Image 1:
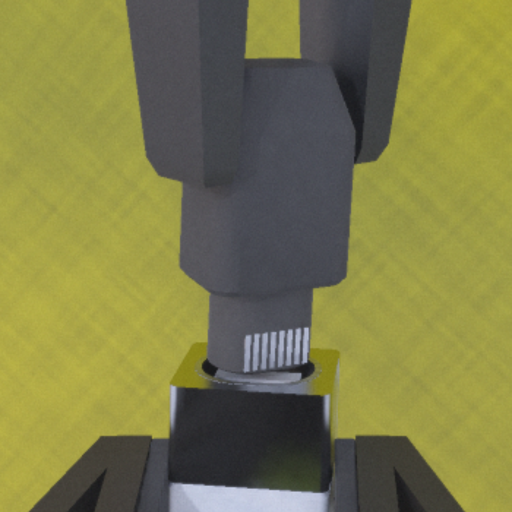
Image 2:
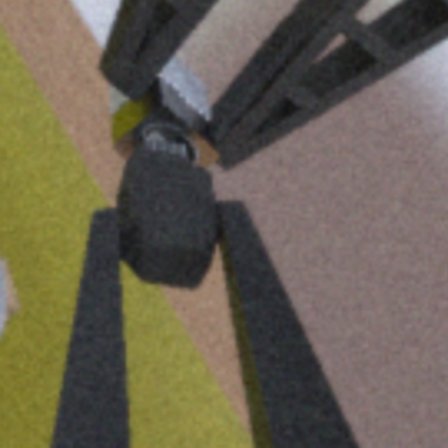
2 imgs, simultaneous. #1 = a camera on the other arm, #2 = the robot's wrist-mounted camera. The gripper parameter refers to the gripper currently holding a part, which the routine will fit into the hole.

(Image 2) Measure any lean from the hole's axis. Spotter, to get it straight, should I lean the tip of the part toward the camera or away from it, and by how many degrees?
Toward the camera, 2°
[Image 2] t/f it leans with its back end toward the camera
true
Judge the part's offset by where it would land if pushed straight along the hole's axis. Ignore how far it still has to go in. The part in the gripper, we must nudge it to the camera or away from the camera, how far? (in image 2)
To the camera, 1.1 mm.
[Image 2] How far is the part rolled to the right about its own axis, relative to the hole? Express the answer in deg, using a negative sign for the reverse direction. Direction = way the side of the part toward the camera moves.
-34
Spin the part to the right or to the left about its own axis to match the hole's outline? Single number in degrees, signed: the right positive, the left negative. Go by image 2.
34
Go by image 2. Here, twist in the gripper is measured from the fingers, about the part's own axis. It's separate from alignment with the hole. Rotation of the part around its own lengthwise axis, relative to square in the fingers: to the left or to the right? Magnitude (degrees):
15 deg right
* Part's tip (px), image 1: (258, 358)
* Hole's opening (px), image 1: (258, 367)
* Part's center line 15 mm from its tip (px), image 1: (266, 206)
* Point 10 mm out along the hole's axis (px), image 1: (260, 264)
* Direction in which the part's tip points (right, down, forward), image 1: [-0.06, 0.99, 0.15]
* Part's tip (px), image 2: (160, 158)
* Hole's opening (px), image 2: (166, 151)
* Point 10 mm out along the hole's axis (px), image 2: (170, 187)
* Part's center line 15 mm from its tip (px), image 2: (166, 210)
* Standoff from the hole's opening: 0.3 mm
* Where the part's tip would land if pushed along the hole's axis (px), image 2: (160, 157)
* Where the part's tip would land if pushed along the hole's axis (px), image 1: (258, 361)
